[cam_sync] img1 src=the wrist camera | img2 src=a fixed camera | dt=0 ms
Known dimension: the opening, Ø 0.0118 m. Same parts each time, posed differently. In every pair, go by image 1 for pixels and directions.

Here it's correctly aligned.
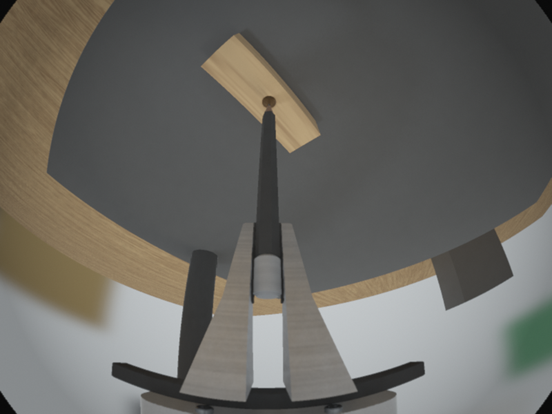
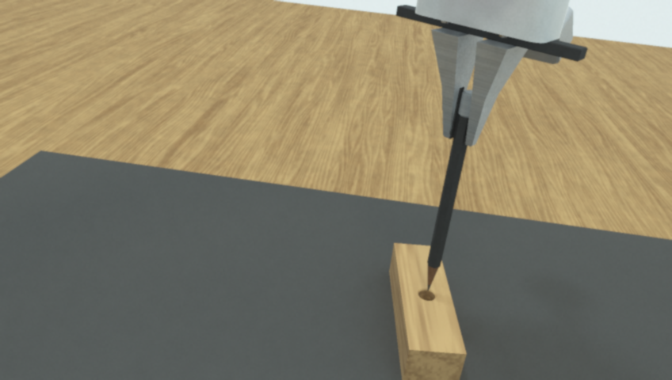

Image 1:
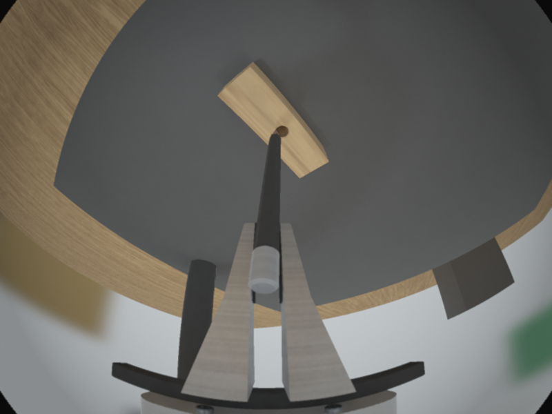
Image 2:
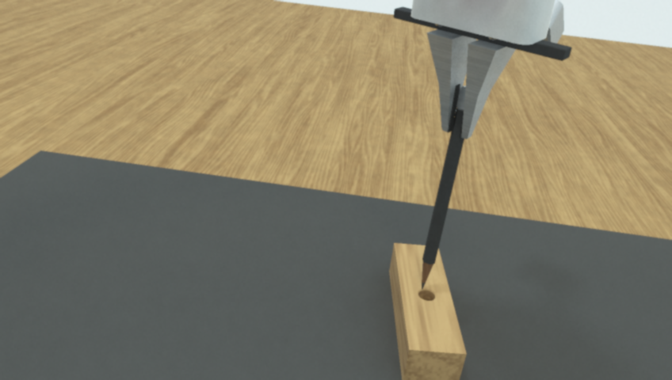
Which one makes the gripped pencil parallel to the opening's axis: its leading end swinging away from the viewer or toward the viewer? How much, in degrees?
toward, 9°
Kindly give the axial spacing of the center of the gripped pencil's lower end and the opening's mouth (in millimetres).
0.4 mm
